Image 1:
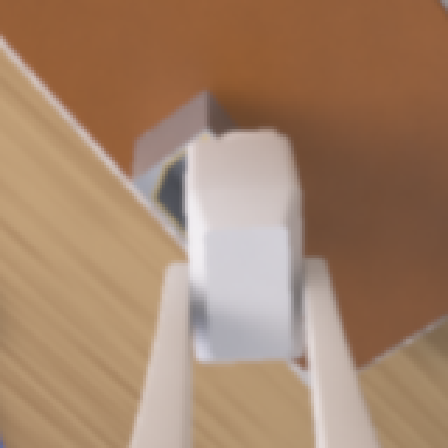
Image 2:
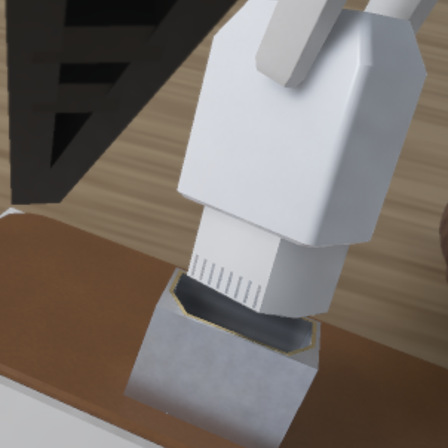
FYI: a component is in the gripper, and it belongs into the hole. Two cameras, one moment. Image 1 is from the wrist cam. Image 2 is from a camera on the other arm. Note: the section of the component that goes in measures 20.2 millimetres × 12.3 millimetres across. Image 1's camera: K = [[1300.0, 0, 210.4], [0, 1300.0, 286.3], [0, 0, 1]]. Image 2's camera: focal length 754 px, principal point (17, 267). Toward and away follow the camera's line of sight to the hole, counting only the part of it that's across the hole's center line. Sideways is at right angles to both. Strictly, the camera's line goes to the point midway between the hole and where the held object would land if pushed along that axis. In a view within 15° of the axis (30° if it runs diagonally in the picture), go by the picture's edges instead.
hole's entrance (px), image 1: (214, 207)
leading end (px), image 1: (239, 192)
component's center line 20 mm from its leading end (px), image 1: (243, 236)
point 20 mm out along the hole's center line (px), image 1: (215, 269)
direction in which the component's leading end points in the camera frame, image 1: [-0.01, -0.38, 0.92]
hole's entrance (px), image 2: (241, 314)
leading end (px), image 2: (247, 290)
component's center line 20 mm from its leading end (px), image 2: (283, 164)
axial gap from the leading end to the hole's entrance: 2 mm
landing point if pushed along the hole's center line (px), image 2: (243, 299)
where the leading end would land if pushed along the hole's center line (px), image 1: (239, 188)
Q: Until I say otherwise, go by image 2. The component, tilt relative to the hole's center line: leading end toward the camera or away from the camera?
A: toward
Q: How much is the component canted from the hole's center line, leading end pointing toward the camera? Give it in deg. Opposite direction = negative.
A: +5
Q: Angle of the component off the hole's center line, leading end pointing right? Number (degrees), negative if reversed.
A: +7
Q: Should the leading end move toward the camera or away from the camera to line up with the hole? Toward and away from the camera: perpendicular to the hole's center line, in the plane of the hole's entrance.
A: toward
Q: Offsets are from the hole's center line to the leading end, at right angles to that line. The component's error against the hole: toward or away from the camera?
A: Away
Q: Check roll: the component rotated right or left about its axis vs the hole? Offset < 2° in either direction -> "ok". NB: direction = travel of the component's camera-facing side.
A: left
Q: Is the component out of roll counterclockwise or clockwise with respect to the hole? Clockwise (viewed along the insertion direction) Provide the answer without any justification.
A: clockwise
